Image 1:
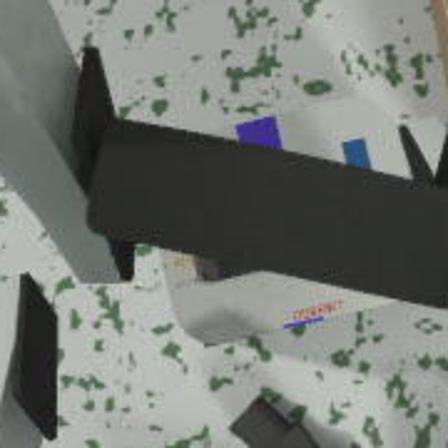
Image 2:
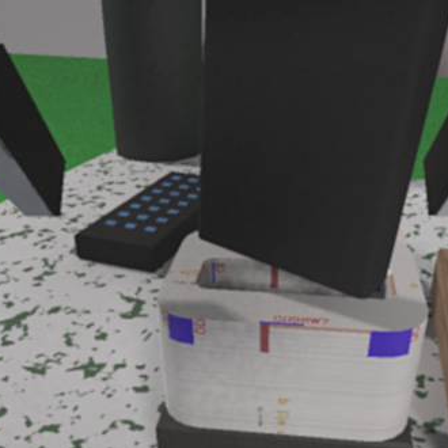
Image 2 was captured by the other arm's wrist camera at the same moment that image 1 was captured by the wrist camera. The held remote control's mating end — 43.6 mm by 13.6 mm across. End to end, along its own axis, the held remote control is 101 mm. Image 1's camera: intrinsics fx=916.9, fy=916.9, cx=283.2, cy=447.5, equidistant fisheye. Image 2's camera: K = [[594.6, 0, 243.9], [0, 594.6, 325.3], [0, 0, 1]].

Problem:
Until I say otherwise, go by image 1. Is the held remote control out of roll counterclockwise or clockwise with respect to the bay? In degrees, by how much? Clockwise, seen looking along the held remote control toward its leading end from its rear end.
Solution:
Clockwise, 26°
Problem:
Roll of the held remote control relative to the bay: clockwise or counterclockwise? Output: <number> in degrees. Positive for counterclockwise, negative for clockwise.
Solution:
-26
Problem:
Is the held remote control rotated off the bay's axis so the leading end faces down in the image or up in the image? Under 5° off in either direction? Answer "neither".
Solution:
neither
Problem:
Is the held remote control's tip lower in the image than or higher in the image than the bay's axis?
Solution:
Lower
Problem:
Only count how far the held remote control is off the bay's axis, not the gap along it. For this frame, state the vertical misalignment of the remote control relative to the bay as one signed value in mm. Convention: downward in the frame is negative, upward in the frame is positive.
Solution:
-3.4 mm
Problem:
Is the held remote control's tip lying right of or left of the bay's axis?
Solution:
Left
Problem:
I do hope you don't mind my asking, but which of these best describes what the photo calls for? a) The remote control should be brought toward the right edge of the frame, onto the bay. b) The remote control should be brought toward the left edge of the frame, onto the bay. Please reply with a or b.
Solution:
a
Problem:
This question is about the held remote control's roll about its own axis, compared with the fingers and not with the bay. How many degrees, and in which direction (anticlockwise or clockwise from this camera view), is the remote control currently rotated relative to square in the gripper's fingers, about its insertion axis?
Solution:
12°, clockwise
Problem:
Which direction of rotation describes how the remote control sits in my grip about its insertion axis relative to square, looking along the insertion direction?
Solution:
Clockwise
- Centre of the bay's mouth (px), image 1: [290, 230]
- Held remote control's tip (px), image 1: [283, 243]
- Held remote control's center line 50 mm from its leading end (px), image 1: [283, 233]
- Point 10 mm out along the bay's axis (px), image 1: [286, 227]
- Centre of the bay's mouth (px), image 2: [295, 277]
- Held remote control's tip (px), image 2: [289, 256]
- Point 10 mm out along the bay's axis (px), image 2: [297, 238]
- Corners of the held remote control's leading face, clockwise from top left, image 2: [194, 237], [226, 218], [389, 275], [365, 302]
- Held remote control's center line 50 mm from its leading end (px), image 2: [321, 11]
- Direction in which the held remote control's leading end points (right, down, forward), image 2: [-0.07, 0.81, 0.58]
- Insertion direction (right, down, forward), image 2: [0.00, 0.84, 0.54]
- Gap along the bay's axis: 6.9 mm
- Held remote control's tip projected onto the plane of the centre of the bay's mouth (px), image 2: [287, 282]
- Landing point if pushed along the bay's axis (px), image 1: [286, 245]
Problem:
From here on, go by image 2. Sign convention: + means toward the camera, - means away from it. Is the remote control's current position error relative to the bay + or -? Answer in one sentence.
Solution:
The error is +.
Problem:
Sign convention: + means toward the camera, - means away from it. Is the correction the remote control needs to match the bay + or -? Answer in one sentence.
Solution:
The correction is -.
